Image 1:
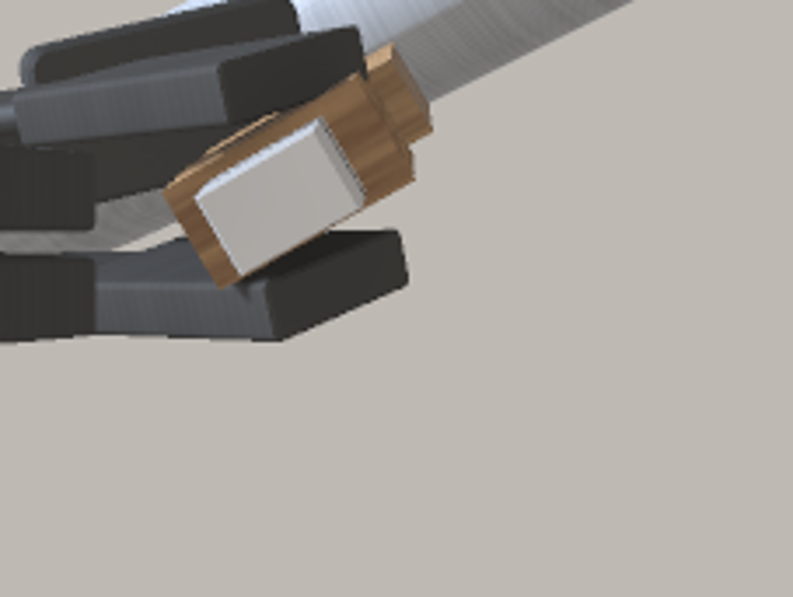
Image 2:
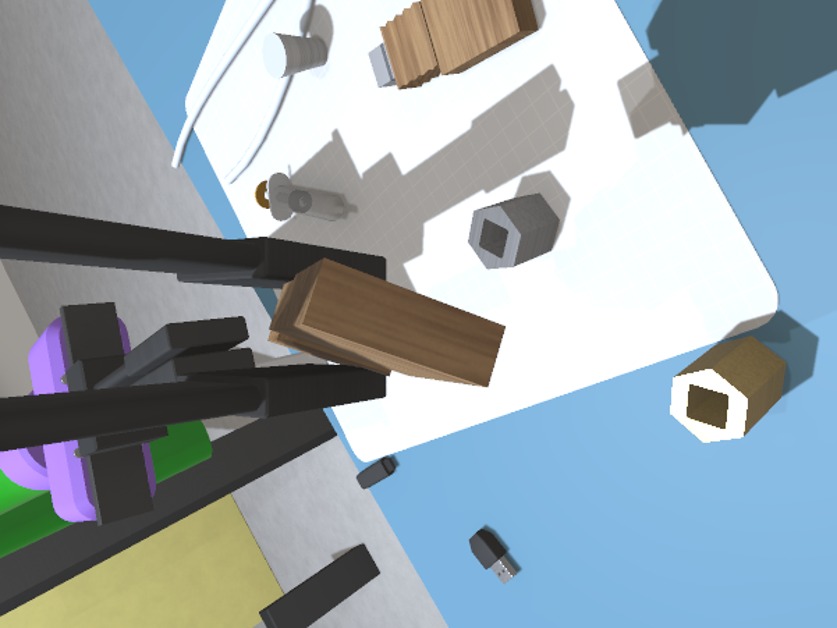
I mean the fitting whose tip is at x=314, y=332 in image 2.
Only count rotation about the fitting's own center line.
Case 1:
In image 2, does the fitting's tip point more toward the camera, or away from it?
Away
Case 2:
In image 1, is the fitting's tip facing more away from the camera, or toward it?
Toward
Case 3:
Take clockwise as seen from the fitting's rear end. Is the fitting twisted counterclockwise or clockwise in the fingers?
Clockwise
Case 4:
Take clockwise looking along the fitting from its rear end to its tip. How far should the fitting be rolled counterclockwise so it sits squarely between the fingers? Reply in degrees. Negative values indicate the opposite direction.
19
